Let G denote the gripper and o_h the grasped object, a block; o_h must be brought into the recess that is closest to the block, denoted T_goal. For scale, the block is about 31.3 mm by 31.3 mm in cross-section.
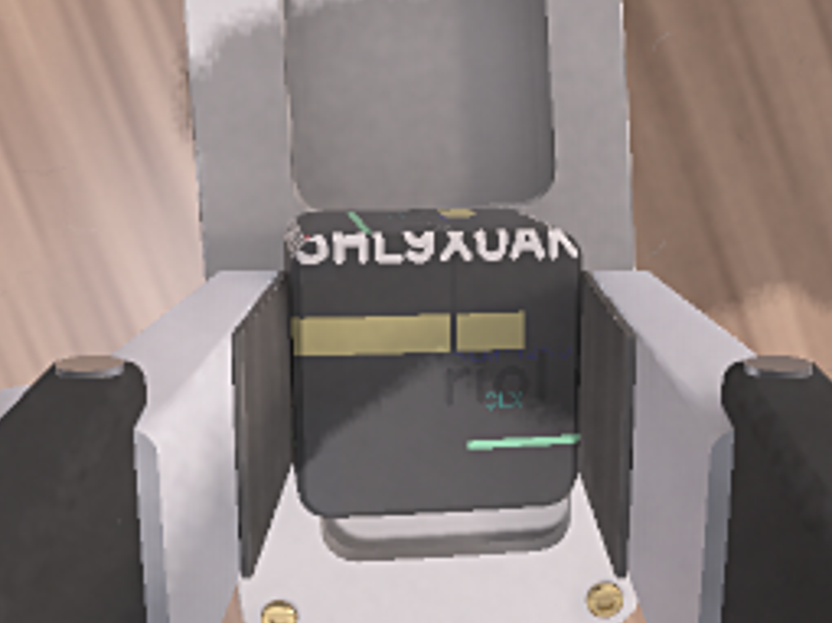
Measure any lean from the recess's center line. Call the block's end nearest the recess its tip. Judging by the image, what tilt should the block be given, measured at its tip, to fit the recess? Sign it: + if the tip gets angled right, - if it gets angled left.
9°
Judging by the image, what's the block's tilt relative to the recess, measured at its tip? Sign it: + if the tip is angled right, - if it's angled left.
-9°
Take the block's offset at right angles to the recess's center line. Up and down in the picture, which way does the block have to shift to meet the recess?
Down
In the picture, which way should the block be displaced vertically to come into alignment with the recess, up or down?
Down
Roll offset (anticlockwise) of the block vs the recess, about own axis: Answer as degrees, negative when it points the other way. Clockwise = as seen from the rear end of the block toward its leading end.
-4
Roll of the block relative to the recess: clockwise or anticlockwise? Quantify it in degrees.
clockwise, 4°
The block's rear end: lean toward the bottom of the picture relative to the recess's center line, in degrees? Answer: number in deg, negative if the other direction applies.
0
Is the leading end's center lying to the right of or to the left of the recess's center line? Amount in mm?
left, 3.8 mm
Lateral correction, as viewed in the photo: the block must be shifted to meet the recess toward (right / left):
Right
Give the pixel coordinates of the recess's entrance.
(440, 439)
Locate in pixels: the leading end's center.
(410, 333)
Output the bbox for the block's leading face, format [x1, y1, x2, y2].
[290, 213, 526, 450]
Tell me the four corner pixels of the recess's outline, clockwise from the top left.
(302, 322), (562, 306), (572, 548), (324, 563)
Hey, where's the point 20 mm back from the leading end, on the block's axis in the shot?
(436, 370)
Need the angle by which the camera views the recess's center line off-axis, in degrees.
17°
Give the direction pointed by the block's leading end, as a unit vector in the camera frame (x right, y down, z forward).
[-0.16, -0.12, 0.98]
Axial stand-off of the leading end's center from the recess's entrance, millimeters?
4.7 mm
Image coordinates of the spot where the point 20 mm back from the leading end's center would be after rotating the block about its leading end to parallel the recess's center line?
(406, 371)
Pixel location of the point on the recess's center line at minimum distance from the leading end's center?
(440, 450)
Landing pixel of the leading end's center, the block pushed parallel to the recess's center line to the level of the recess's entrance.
(410, 325)
